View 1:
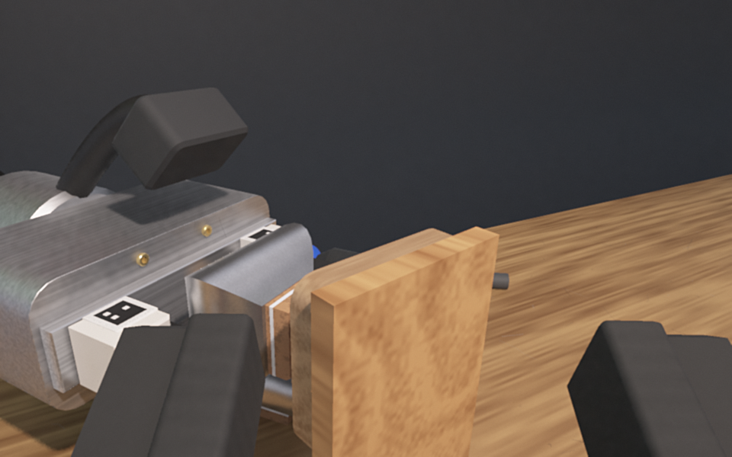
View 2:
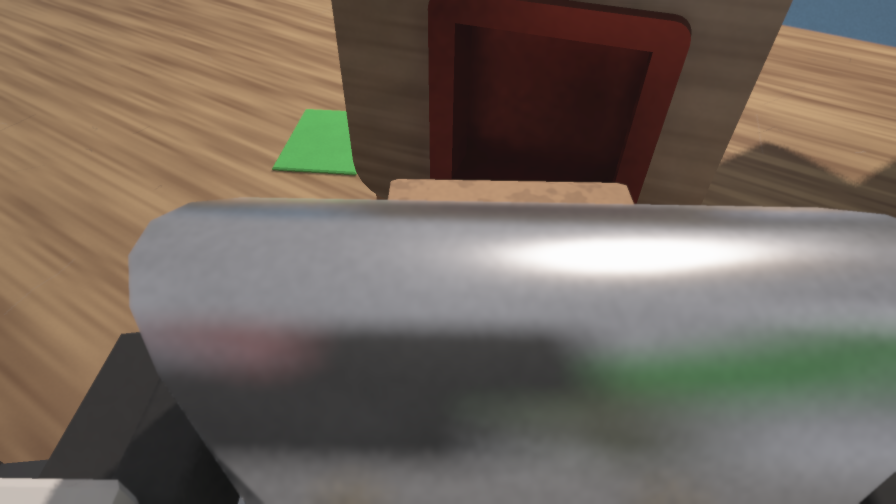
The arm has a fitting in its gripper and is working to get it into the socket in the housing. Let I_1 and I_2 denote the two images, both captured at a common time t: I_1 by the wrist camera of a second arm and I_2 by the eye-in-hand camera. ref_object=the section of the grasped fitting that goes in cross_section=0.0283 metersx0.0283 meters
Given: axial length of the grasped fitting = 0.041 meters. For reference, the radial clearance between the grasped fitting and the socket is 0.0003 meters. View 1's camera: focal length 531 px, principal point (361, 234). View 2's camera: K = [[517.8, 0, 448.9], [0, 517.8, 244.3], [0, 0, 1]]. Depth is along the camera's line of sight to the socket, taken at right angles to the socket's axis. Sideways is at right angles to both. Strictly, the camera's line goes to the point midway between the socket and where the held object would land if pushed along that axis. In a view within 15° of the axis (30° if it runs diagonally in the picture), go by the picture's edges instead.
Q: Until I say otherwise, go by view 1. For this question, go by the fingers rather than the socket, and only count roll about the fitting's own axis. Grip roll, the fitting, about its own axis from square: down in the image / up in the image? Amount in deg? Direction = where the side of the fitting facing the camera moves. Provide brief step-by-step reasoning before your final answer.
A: Across its leading end, its midline runs from (310, 296) to (311, 359)
Square in the fingers, that would run from (310, 296) to (311, 359)
So it's rolled about 0°
Answer: 0°
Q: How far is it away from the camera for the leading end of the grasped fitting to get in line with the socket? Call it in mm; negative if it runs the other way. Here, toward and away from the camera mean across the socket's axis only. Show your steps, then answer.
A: View 1: leading end at (310, 328), socket at (358, 338)
View 2: leading end at (498, 258), socket at (536, 125)
Let g be the gap along the axis, d the offset away from view 1's camera, and s the offset downward in view 1
s ≈ 6.0 mm
In view 1 it looks 16.7 mm out along the axis: 0.8 g - 0.6 d + 0.01 s = 16.7
In view 2 it looks 18.6 mm out along the axis: 0.51 g + 0.73 d + 0.45 s = 18.6
Solving: g = 24.4 mm, d = 4.8 mm
Answer: -4.8
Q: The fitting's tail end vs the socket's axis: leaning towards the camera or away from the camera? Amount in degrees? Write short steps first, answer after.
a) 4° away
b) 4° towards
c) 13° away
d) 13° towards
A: Leading end at (310, 328)
30 mm back along its center line: (246, 307)
If it were straight, that would be at (264, 297)
The difference has a component of 12.7 px towards the camera
At about 1.89 px/mm, that's 12.7 / 1.89 = 6.7 mm
Its tail end leans asin(6.7 / 30) = 13° that way, so its leading end points away from the camera
Answer: d
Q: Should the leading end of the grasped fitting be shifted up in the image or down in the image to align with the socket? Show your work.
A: Leading end at (310, 328), socket at (358, 338)
Gap along the axis ≈ 24.3 mm
Pushed straight in, it lands at (355, 358)
Its miss has a component of 18.3 px down in the image
Scale that way ≈ 3.05 px/mm
Offset = 18.3 / 3.05 = 6.0 mm
Answer: up
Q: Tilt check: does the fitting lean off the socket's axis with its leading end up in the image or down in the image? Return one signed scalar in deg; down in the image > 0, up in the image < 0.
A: -13
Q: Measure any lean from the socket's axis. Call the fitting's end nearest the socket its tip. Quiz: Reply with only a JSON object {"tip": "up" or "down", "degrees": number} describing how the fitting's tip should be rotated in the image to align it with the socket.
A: {"tip": "down", "degrees": 13}
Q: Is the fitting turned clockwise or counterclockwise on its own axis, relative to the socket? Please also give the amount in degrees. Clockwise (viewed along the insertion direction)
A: 0°
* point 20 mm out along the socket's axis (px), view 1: (320, 314)
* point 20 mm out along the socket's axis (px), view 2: (505, 196)
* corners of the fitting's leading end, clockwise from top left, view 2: (398, 179), (616, 183), (576, 319), (407, 316)
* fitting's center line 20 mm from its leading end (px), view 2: (509, 383)
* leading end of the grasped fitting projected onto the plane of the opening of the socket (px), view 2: (535, 165)
